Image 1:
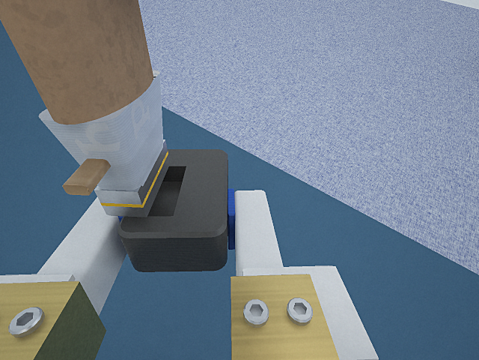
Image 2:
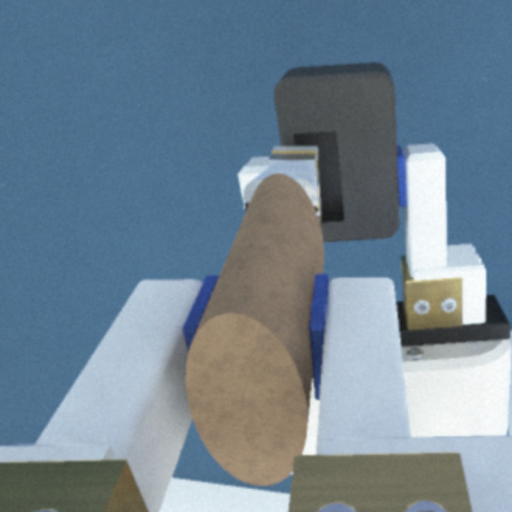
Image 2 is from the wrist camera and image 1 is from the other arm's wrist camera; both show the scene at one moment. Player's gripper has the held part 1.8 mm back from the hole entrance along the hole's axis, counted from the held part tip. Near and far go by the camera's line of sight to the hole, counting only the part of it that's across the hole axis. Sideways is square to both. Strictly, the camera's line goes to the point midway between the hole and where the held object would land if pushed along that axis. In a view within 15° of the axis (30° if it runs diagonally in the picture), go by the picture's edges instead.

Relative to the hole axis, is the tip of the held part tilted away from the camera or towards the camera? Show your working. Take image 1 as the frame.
Tip at [143, 187]
30 mm back along its center line: [111, 90]
If it were straight, that would be at [113, 88]
The difference has a component of 1.8 px towards the camera
At about 1.25 px/mm, that's 1.8 / 1.25 = 1.4 mm
Its back end leans asin(1.4 / 30) = 3° that way, so its tip points away from the camera
=> Away
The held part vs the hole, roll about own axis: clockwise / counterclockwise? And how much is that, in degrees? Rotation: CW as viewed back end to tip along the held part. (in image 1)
Clockwise, 4 degrees
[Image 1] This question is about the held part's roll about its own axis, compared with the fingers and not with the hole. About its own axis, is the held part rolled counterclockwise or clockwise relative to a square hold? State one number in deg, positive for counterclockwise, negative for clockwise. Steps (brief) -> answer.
Across its tip, its midline runs from [127, 187] to [159, 188]
Square in the fingers, that would run from [127, 187] to [159, 188]
So it's rolled about 0°
=> 0
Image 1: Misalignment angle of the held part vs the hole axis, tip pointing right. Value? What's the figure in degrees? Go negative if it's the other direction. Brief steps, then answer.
Tip at [143, 187]
30 mm back along its center line: [111, 90]
If it were straight, that would be at [113, 88]
The difference has a component of 2.2 px left
At about 4.76 px/mm, that's 2.2 / 4.76 = 0.5 mm
Its back end leans asin(0.5 / 30) = 1° that way, so its tip points right
=> 1
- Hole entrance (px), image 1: [163, 187]
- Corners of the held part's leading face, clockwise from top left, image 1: [140, 164], [169, 165], [146, 217], [109, 215]
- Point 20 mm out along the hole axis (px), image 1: [150, 130]
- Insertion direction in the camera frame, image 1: [-0.02, 0.79, 0.61]
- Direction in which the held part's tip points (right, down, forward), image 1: [-0.03, 0.76, 0.65]
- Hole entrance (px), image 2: [320, 179]
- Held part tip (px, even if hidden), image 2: [299, 190]
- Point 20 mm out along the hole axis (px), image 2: [314, 210]
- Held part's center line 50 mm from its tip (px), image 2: [272, 307]
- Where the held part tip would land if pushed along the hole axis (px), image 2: [300, 188]
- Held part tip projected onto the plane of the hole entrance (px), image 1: [144, 192]
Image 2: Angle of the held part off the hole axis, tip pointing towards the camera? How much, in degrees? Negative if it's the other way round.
3
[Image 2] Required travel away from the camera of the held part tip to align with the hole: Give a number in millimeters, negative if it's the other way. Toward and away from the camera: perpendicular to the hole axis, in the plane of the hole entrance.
-3.7
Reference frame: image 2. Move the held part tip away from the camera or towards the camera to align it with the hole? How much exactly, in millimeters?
Towards, 3.7 mm
